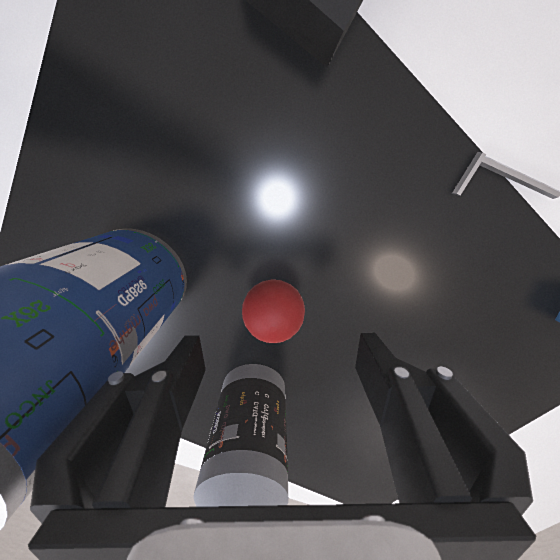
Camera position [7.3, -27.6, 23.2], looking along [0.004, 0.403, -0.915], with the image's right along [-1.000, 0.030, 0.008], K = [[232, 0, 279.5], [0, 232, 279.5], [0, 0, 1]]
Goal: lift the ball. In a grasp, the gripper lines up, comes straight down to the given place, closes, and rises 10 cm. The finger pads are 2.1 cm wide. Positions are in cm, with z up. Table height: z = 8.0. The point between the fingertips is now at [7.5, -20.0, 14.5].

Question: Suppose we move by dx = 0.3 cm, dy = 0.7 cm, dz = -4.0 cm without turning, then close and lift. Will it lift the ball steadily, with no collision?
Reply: Yes
